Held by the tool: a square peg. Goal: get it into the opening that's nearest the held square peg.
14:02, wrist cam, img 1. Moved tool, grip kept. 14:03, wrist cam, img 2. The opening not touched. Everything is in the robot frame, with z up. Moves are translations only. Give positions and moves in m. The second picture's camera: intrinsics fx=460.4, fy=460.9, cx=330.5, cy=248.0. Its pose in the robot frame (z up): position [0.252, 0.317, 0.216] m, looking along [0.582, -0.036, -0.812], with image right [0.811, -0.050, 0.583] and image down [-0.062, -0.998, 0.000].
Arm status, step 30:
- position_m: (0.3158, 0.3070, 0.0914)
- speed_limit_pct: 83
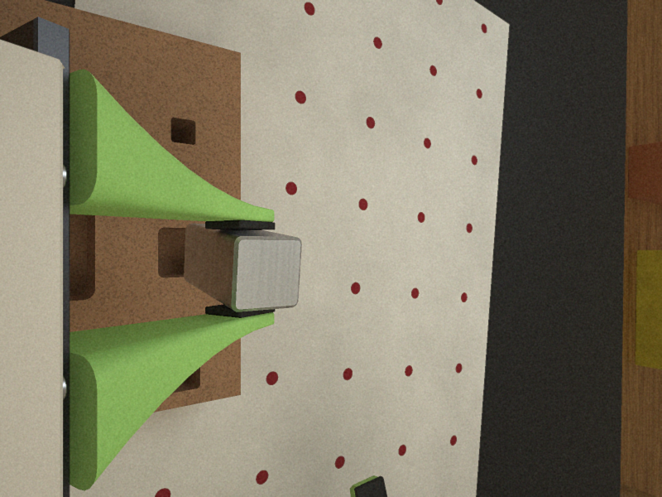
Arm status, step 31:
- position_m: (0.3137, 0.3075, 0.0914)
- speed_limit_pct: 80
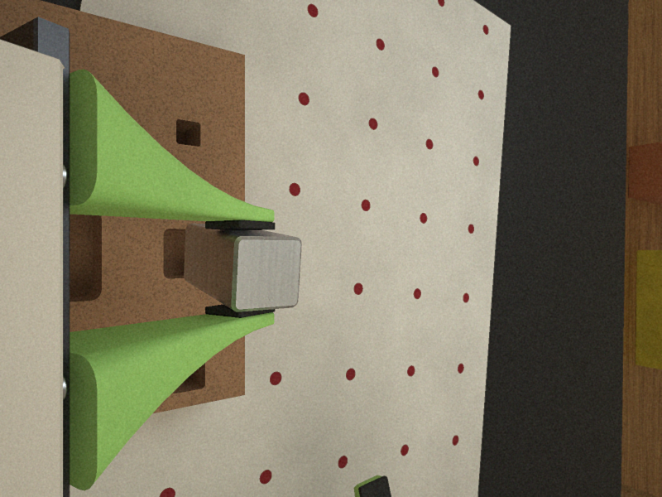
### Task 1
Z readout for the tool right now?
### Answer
0.0914 m

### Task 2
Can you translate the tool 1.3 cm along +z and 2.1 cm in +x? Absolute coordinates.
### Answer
(0.3347, 0.3075, 0.1044)

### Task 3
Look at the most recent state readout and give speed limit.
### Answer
80%
